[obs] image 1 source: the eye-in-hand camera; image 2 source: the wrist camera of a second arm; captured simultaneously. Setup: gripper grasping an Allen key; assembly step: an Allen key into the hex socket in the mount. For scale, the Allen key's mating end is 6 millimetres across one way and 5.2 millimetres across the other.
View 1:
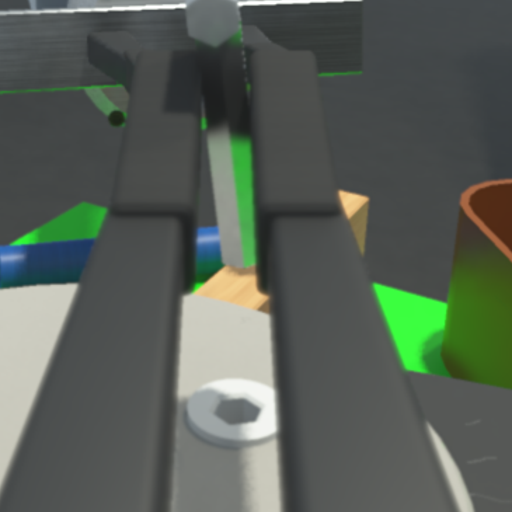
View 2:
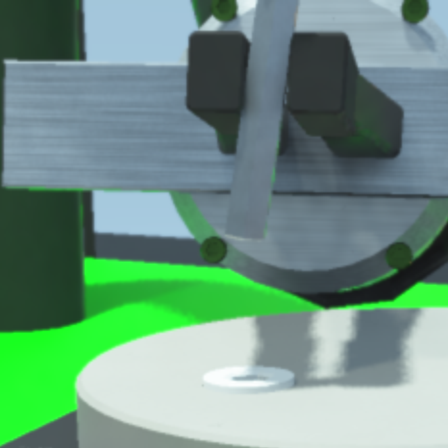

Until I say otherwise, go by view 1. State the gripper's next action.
Swing the Allen key's top 9° right and 3° away from the camera, pivoting on its tip. Twist it 16° clockwise, as seen from its top. Shift the Allen key 3.1 mm toward the camera. Then guide it straight in.
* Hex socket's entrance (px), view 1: (237, 408)
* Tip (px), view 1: (244, 257)
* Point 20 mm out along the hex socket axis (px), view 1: (246, 266)
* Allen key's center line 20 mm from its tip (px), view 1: (227, 108)
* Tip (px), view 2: (244, 238)
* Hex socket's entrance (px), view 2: (248, 376)
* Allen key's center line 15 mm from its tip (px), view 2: (260, 124)
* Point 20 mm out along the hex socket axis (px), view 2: (246, 232)
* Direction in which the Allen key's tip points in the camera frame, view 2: [-0.12, 0.95, 0.30]
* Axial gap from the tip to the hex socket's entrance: 19.6 mm
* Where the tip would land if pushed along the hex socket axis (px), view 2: (247, 381)
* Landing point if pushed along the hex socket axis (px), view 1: (236, 393)
